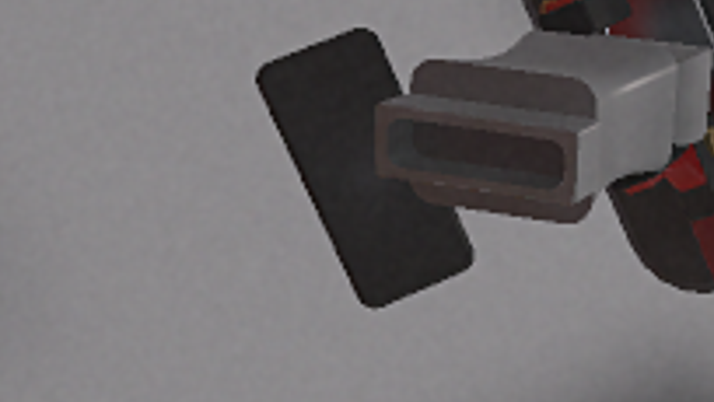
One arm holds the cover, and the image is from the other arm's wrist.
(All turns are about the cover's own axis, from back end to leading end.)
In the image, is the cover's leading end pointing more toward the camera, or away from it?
toward

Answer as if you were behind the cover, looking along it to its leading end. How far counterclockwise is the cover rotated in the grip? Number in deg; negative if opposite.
27.6

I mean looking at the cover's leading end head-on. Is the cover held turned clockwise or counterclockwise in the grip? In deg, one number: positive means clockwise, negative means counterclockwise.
27.6
